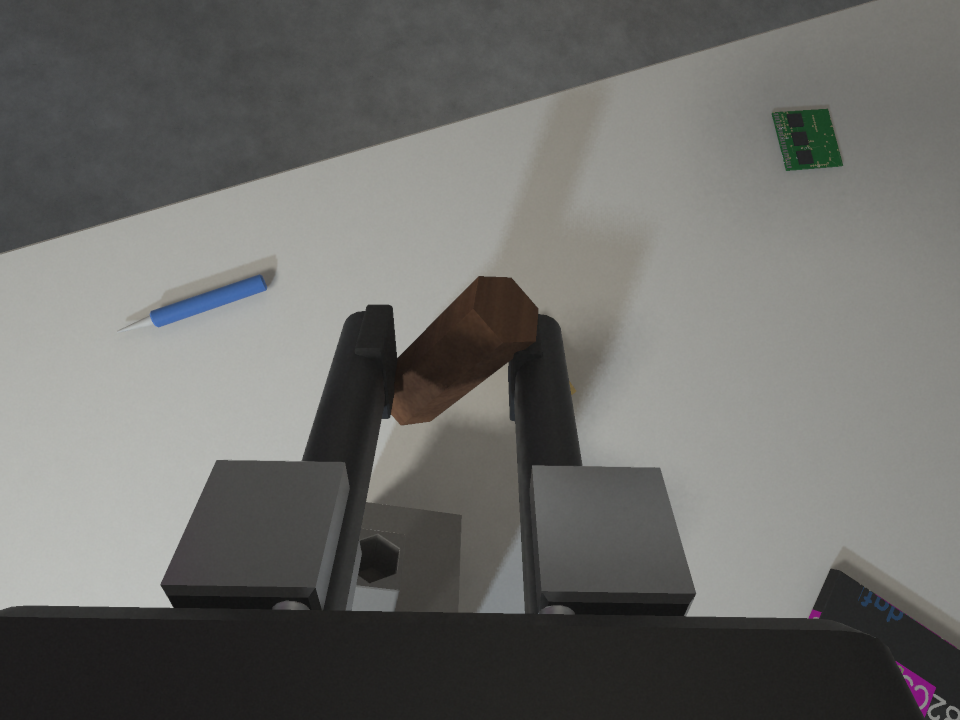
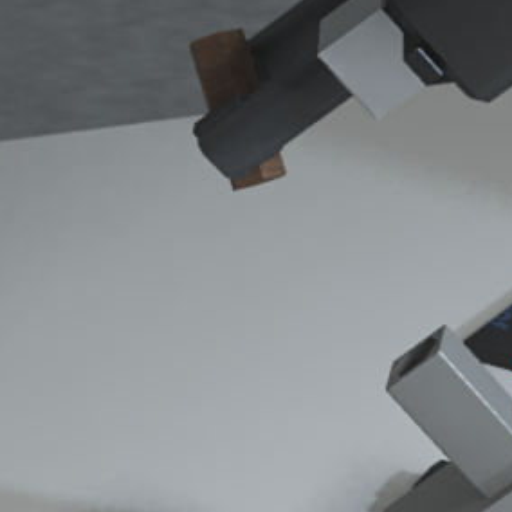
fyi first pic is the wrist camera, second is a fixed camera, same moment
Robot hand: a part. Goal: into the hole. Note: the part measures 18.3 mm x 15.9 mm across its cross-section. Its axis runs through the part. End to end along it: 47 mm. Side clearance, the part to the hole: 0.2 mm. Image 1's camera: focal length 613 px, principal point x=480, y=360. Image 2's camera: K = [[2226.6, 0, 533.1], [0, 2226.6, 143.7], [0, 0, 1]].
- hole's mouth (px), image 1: x=373, y=557
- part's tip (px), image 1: x=407, y=395
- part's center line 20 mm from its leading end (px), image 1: x=445, y=363
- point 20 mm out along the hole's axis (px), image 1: x=380, y=520
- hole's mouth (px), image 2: x=415, y=356
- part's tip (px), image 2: x=259, y=182
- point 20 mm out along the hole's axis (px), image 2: x=373, y=310
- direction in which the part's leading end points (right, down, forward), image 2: [0.30, 0.95, -0.05]
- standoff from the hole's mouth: 73 mm
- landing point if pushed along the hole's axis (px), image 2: x=415, y=353
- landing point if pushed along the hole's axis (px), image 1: x=379, y=557
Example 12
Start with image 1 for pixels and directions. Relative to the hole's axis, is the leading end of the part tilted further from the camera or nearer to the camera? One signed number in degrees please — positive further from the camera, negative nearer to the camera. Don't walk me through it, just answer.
19
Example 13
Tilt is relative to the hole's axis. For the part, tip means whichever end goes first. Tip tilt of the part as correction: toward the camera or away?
As correction, the tip should be tilted 19° toward the camera.
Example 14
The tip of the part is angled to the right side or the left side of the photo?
It is angled to the left side.
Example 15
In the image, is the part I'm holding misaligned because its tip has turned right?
No
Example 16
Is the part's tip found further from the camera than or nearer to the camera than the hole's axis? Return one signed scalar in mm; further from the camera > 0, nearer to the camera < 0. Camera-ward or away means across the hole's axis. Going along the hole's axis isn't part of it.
0
